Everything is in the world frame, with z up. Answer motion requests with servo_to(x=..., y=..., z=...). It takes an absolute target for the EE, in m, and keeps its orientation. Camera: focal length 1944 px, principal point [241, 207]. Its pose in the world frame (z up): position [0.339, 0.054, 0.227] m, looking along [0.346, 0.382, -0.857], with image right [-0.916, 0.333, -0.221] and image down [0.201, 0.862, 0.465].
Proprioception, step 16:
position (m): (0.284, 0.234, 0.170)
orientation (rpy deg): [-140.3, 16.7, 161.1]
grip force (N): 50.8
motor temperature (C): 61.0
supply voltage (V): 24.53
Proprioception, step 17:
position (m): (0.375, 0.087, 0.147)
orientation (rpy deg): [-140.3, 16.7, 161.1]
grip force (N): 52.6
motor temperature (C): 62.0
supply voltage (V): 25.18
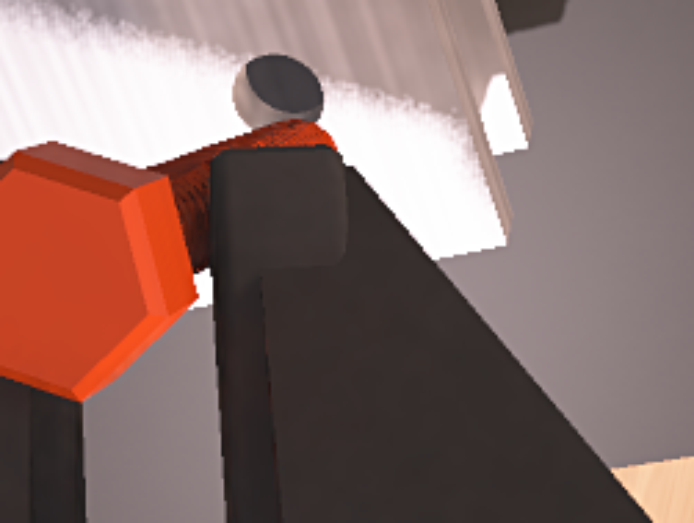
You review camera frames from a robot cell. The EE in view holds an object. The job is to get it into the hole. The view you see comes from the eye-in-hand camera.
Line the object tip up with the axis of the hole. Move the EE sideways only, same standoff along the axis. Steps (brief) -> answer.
Now at (0.375, 0.087, 0.147)
Move by (0.004, -0.001, 0.000)
x: 0.375 + 0.004 = 0.379
y: 0.087 - 0.001 = 0.086
z: 0.147 + 0.000 = 0.147
=> servo_to(x=0.379, y=0.086, z=0.147)
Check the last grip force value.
52.6 N
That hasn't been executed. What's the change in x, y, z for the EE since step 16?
(0.091, -0.147, -0.023)
